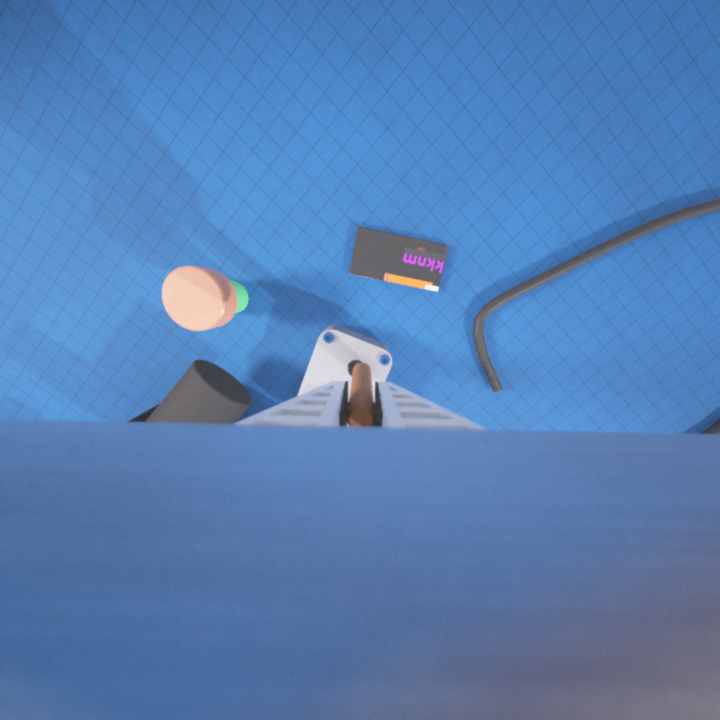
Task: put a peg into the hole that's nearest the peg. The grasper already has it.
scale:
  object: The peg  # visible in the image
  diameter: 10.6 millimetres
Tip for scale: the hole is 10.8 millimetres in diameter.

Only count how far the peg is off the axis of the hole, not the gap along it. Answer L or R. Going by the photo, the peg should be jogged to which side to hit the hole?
L
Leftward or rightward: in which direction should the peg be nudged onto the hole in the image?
Leftward
